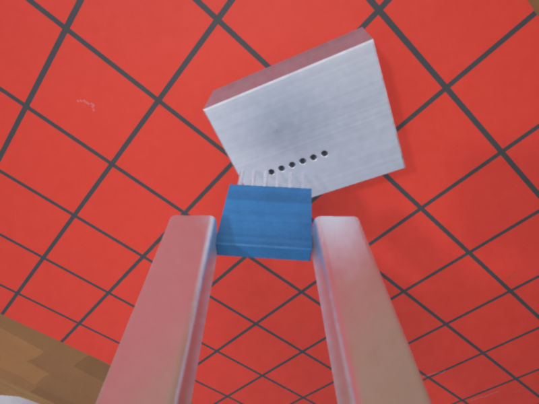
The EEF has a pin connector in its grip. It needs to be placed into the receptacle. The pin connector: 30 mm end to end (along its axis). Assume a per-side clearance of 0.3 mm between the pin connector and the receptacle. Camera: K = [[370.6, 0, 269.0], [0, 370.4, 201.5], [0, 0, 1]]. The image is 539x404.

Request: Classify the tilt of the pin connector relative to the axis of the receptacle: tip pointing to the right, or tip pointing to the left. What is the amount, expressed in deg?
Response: right, 2°

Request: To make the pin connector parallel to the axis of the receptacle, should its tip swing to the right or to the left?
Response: left

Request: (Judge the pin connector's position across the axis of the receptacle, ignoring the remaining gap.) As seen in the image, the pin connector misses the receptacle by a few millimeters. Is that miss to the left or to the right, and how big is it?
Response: To the left, 7.3 mm

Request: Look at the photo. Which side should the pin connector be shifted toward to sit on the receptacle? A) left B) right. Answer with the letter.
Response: B

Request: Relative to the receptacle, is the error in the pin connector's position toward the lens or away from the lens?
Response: Toward the lens

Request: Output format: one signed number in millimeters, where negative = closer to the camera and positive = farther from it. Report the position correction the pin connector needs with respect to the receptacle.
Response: 1.1

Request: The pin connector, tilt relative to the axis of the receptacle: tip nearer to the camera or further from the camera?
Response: nearer

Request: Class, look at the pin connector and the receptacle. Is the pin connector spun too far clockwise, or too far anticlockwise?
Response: clockwise
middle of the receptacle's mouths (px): [297, 163]
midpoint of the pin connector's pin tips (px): [272, 172]
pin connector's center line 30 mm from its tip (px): [263, 252]
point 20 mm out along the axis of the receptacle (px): [298, 199]

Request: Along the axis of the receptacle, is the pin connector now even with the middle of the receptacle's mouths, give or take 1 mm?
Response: no
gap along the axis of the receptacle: 8.0 mm
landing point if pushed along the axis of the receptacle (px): [273, 159]
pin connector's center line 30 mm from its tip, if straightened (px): [267, 239]
